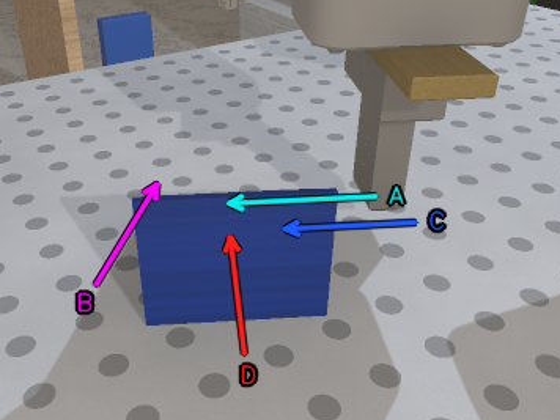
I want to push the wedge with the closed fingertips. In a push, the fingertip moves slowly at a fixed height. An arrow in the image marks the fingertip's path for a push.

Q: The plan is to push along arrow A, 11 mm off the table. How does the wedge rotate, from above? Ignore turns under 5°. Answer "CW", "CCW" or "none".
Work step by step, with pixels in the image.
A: The push goes from (375, 196) to (229, 203).
In the image, it goes mostly left.
The center of mass is at (230, 232). Projected to the push's height, it's at (230, 242).
The push's line passes above the center of mass.
Pushing left, above the center of mass, turns it counterclockwise.
Answer: CCW
